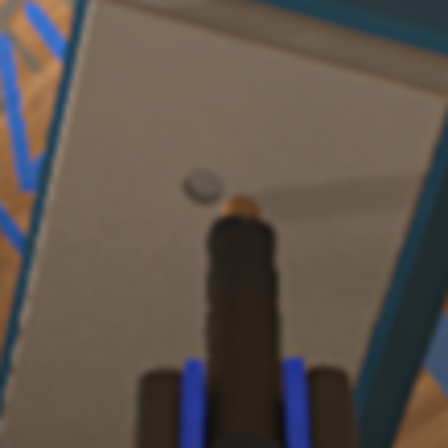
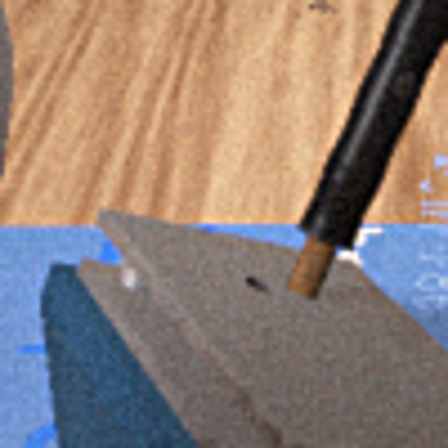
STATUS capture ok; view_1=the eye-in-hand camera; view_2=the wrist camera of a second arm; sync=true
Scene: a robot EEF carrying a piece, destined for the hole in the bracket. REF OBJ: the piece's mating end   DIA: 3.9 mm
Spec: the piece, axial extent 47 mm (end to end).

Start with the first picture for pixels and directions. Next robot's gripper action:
Swing the piece's rear end 7° left and 7° farther from the camera, pivoting on its tip. Shift the piece 4 mm left and 1 mm closer to the camera. Then push it straight in.
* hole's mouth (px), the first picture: x=203, y=187
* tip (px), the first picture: x=241, y=211
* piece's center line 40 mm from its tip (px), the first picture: x=244, y=418
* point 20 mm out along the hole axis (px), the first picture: x=169, y=292
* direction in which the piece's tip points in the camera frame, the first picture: [-0.02, -0.50, 0.87]
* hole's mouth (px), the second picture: x=262, y=286
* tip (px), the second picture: x=300, y=293
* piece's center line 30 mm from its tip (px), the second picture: x=405, y=57
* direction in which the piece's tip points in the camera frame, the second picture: [-0.40, 0.91, 0.08]
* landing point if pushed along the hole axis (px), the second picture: x=299, y=297
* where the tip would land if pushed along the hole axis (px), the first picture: x=241, y=209
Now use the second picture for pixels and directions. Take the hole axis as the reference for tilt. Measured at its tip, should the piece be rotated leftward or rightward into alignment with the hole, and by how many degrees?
Rightward, 3°
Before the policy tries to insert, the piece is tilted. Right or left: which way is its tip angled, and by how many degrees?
Left, 3 degrees
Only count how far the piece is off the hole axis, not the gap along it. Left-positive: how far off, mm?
-4 mm
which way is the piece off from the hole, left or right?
right
